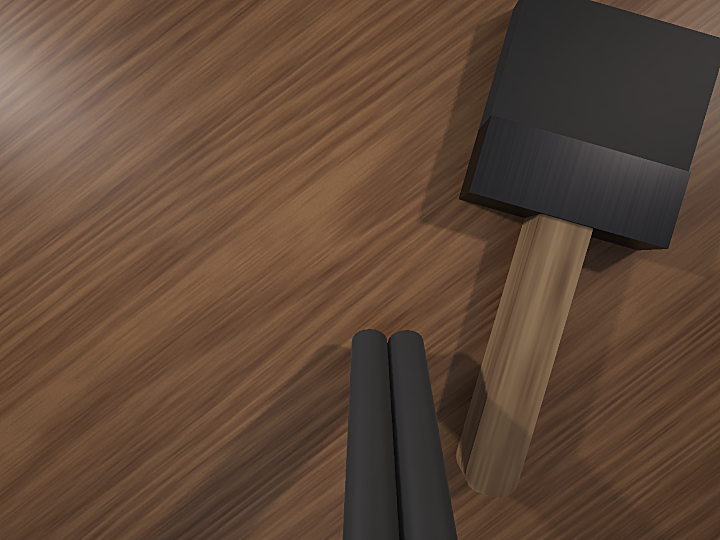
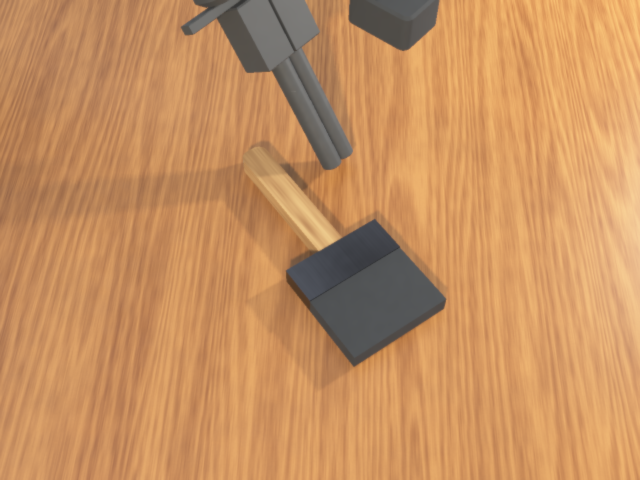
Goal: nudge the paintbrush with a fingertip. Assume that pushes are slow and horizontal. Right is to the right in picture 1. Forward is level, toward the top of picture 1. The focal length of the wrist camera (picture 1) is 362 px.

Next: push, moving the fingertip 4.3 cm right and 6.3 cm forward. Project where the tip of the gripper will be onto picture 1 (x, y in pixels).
(514, 158)

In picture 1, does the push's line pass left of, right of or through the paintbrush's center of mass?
Left of it

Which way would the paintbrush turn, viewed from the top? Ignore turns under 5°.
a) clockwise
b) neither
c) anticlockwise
a

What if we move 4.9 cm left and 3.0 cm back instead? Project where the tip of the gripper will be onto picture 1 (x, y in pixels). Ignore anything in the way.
(243, 431)

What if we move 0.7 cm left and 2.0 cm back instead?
(367, 402)

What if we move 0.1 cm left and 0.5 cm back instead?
(385, 358)

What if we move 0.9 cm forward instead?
(387, 317)

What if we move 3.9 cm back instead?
(387, 456)
